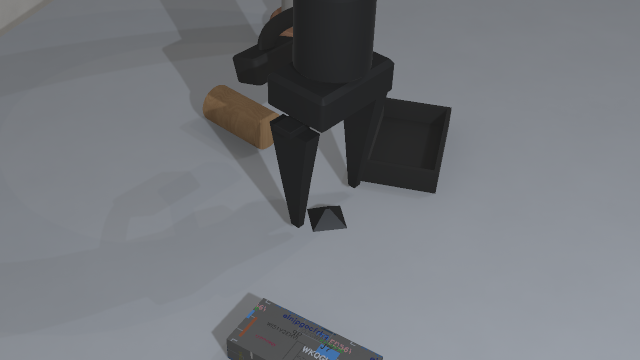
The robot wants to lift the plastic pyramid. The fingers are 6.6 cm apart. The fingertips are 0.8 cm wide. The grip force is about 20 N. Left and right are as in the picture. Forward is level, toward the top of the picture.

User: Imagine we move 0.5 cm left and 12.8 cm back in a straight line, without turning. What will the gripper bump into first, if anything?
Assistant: The box
